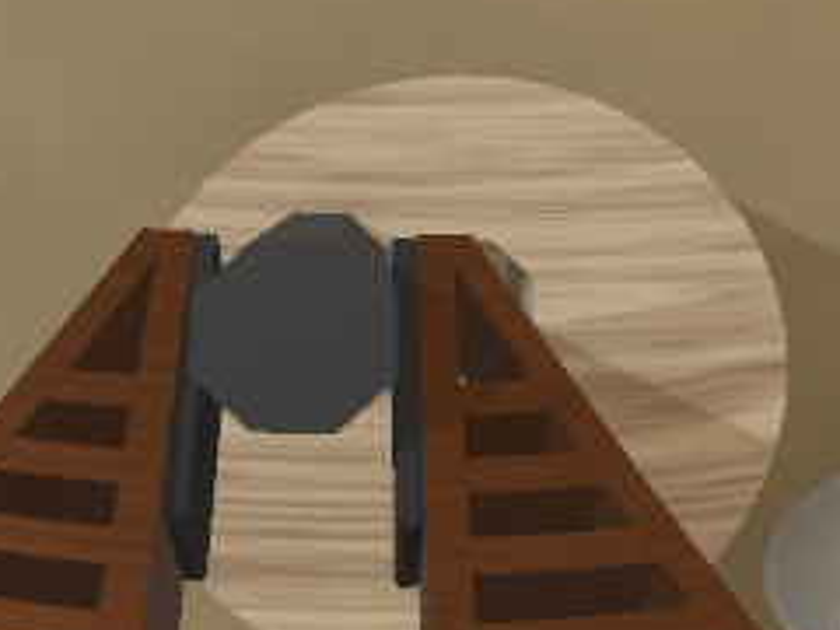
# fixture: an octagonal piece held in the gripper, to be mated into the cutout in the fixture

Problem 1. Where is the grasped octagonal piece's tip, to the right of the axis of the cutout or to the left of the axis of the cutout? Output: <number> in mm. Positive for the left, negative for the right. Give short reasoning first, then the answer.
Tip at [320, 276], cutout at [461, 308]
Gap along the axis ≈ 0.4 mm
Pushed straight in, it lands at [320, 275]
Its miss has a component of 140.3 px to the left
Scale that way ≈ 10.3 px/mm
Offset = 140.3 / 10.3 = 13.6 mm
So: 13.6
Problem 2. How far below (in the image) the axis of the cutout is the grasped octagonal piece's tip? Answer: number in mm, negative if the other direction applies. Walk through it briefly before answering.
Tip at [320, 276], cutout at [461, 308]
Gap along the axis ≈ 0.4 mm
Pushed straight in, it lands at [320, 275]
Its miss has a component of 34.4 px toward the top of the picture
Scale that way ≈ 9.6 px/mm
Offset = 34.4 / 9.6 = 3.6 mm
So: -3.6
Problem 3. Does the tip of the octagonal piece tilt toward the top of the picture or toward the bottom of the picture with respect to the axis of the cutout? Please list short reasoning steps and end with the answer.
Tip at [320, 276]
30 mm back along its center line: [304, 311]
If it were straight, that would be at [306, 327]
The difference has a component of 15.7 px toward the top of the picture
At about 12.55 px/mm, that's 15.7 / 12.55 = 1.3 mm
Its back end leans asin(1.3 / 30) = 2° that way, so its tip points toward the bottom of the picture
So: down
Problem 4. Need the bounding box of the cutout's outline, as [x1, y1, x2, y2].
[387, 239, 533, 376]
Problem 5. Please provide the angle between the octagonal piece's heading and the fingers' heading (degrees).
50 degrees
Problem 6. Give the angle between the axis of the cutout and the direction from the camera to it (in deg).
10 degrees
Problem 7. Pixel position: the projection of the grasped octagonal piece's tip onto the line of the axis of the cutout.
[461, 309]
